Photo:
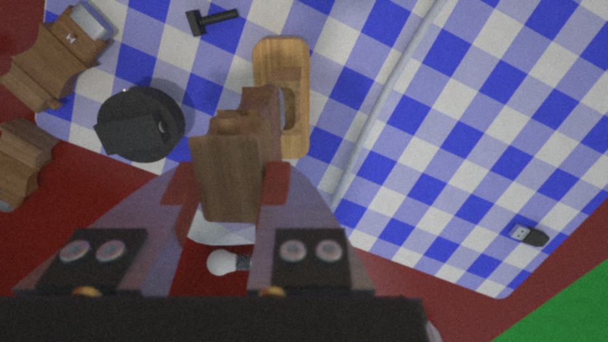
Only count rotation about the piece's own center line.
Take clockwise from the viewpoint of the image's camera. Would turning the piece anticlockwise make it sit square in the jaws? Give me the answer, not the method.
No
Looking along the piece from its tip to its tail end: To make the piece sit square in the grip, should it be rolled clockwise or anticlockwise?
Anticlockwise
